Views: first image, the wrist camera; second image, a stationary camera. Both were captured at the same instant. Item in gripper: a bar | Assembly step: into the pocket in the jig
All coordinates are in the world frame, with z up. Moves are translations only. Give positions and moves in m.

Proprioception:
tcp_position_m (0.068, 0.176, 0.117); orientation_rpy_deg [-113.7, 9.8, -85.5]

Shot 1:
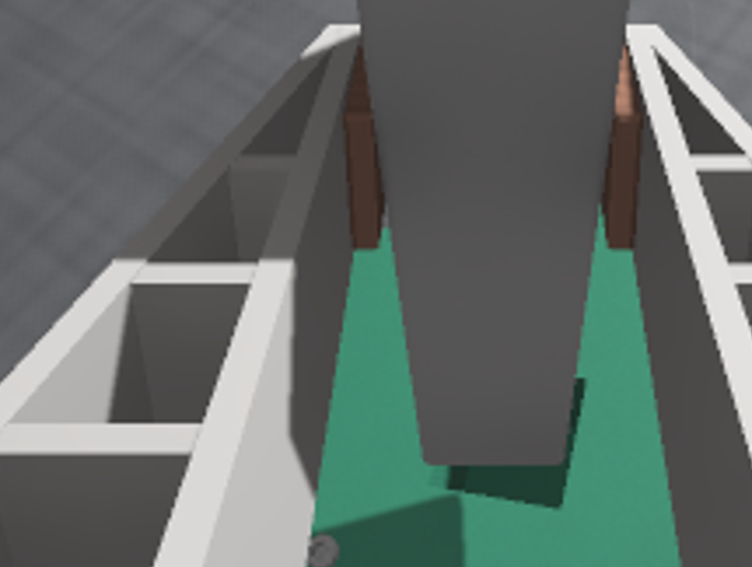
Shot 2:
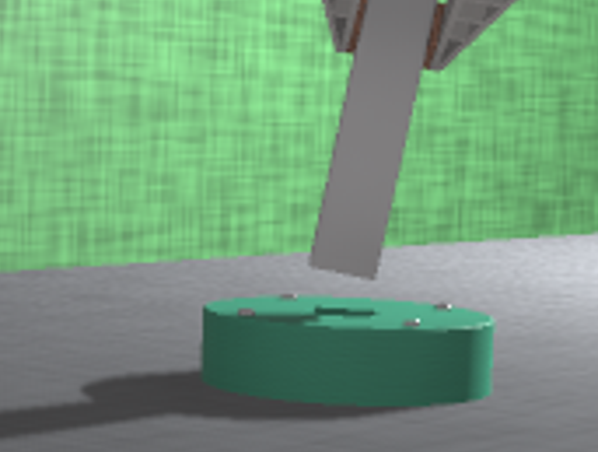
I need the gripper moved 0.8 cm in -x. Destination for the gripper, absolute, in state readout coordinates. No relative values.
(0.060, 0.176, 0.117)

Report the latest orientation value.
[-113.7, 9.8, -85.5]
